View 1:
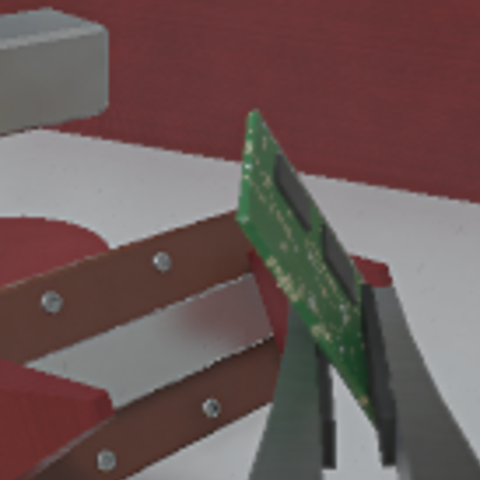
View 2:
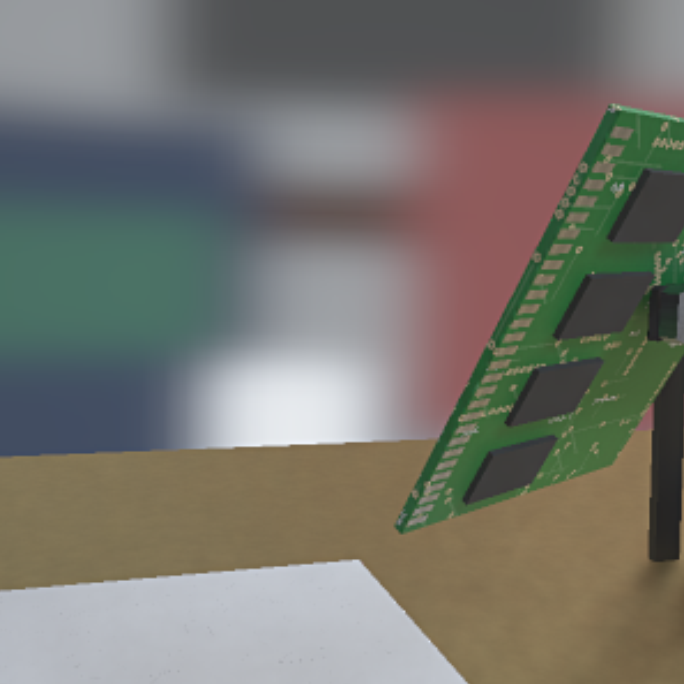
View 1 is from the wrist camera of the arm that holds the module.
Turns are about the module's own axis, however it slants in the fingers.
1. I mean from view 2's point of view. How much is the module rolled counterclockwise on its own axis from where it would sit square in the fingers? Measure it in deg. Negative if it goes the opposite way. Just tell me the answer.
-29
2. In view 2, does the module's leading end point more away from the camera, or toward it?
toward
